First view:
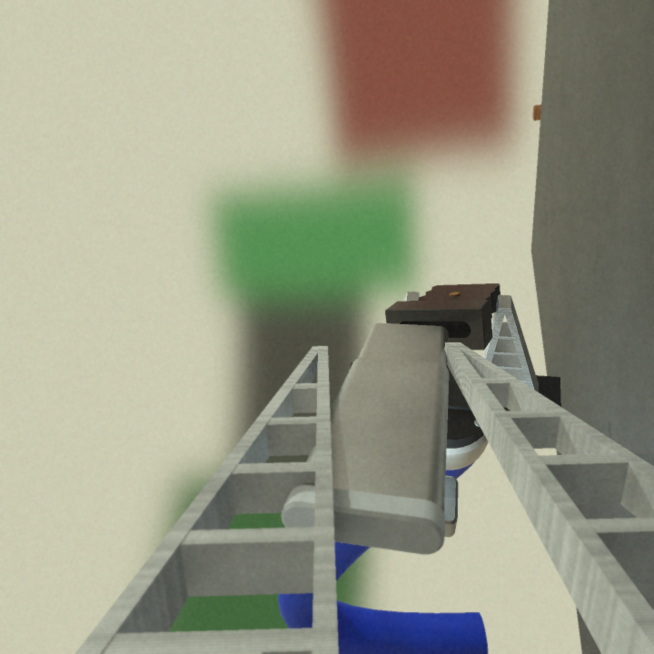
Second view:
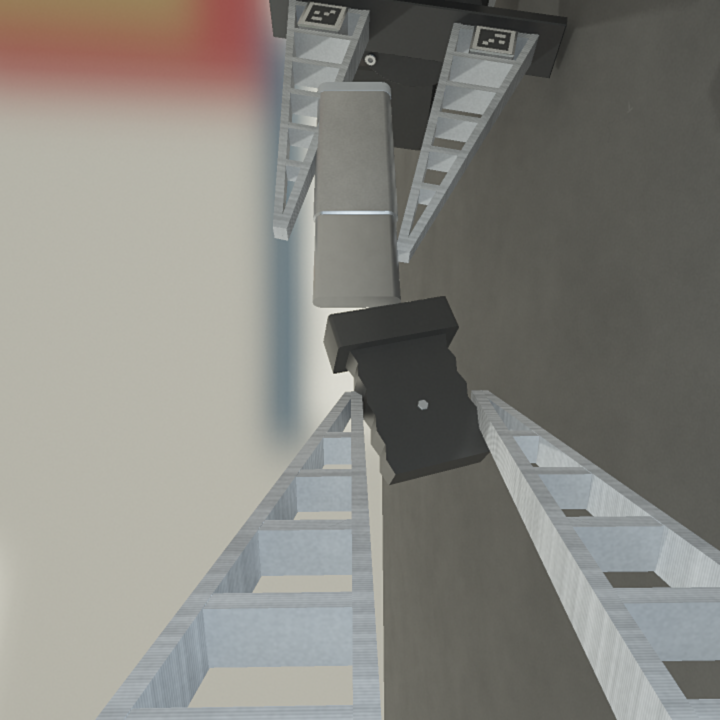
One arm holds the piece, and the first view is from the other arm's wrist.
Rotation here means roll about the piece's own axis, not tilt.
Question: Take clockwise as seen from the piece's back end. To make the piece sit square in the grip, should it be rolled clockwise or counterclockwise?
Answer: Counterclockwise
